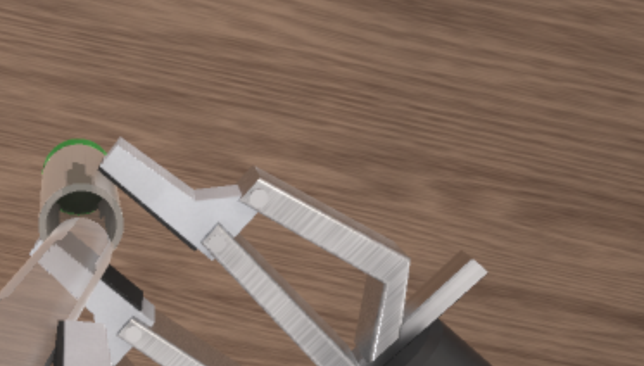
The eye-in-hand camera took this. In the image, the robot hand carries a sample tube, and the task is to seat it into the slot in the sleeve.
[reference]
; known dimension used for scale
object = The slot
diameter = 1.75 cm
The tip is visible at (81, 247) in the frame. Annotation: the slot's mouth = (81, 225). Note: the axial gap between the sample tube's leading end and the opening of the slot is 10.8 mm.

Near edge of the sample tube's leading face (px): (80, 219)
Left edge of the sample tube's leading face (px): (53, 248)
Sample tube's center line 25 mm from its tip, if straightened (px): (83, 290)
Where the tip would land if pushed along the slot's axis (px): (80, 232)
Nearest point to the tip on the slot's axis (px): (82, 240)
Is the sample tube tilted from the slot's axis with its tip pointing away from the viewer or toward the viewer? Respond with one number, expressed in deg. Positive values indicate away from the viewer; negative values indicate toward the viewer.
5
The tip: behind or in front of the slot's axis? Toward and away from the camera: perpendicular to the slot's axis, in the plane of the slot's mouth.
Behind
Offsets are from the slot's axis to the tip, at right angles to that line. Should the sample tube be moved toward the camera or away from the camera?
toward the camera
